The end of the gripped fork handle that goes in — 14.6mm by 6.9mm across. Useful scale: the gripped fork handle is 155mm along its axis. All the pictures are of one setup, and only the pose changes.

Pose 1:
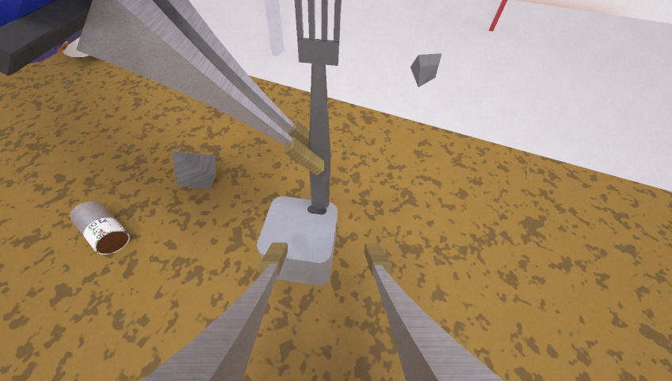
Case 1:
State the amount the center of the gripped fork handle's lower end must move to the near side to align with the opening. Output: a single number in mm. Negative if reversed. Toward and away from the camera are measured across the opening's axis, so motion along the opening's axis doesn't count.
2.2
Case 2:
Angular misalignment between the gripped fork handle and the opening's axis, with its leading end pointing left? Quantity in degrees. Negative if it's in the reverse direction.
0
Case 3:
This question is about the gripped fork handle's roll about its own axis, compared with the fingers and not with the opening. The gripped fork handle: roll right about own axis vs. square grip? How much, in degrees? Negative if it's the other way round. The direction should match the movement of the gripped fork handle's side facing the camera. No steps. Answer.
-8

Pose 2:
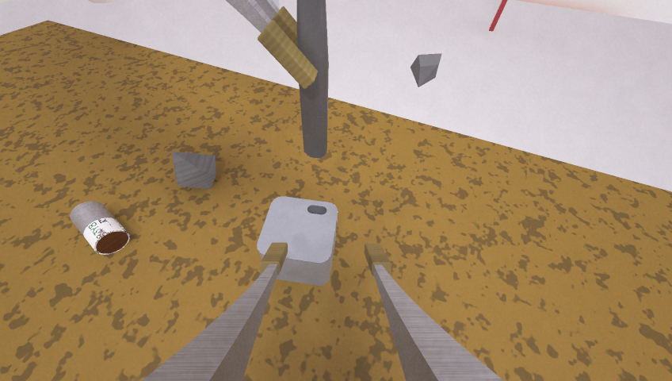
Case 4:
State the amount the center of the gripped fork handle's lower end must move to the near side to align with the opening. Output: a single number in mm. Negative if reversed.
0.0
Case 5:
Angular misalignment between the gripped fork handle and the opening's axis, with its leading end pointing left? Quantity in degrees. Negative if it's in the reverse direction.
0
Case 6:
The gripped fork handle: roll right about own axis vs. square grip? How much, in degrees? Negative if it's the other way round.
0

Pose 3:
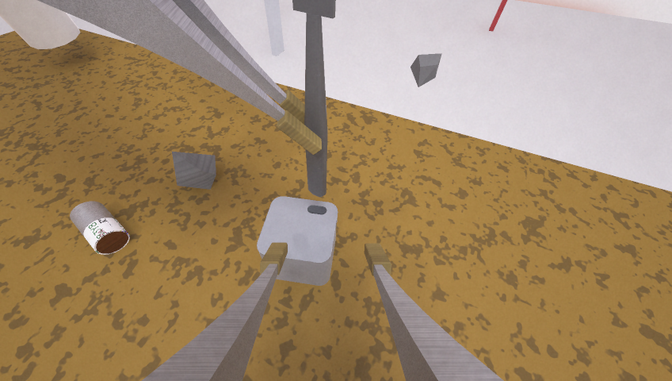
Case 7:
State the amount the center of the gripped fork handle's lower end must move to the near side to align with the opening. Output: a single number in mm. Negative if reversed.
-0.1
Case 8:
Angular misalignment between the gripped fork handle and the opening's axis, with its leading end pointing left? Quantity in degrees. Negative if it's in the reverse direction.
0
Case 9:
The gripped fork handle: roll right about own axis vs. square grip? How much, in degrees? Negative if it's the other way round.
-30
